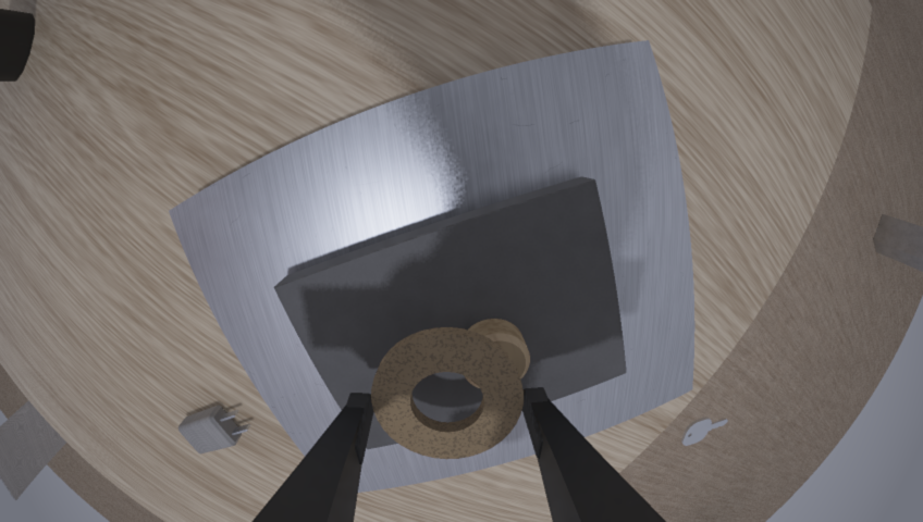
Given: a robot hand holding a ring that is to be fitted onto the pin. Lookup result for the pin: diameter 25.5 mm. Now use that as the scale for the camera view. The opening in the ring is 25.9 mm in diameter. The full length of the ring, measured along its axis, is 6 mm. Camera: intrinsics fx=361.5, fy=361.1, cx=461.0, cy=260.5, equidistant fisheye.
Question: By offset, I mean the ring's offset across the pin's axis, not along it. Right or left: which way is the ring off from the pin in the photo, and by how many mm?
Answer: Left, 19 mm

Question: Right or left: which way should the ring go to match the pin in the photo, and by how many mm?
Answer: Right, 19 mm

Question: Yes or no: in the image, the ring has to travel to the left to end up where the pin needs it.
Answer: No

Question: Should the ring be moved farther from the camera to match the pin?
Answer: No

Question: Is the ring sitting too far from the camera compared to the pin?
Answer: Yes

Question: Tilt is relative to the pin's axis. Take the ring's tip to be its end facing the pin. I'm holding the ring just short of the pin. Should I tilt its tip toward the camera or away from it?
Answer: Toward the camera.

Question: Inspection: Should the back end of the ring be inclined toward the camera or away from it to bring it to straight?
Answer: The back end should be inclined 6° away from the camera.

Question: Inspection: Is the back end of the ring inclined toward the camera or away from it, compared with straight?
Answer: The back end is inclined 6° toward the camera.

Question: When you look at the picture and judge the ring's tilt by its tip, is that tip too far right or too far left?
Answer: The tip is too far right.

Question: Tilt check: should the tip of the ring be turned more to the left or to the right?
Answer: left

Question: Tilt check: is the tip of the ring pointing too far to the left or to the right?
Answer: right
